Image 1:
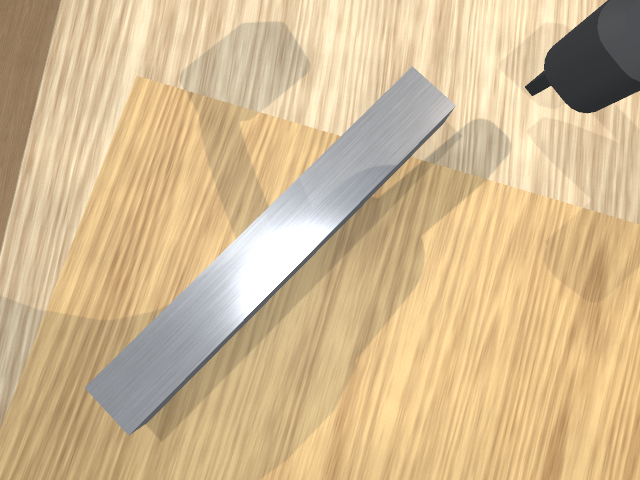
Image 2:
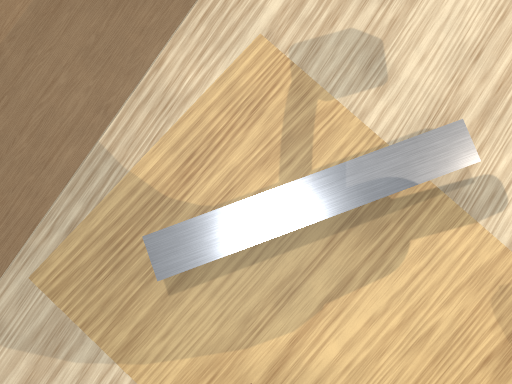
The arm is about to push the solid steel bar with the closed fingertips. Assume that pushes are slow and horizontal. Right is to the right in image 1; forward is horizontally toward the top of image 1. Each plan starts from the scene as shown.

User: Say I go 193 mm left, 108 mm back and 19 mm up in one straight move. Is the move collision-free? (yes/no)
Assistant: yes

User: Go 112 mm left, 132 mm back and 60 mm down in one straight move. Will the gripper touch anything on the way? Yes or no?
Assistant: Yes

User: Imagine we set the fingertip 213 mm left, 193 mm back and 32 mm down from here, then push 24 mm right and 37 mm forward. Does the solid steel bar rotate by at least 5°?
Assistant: No
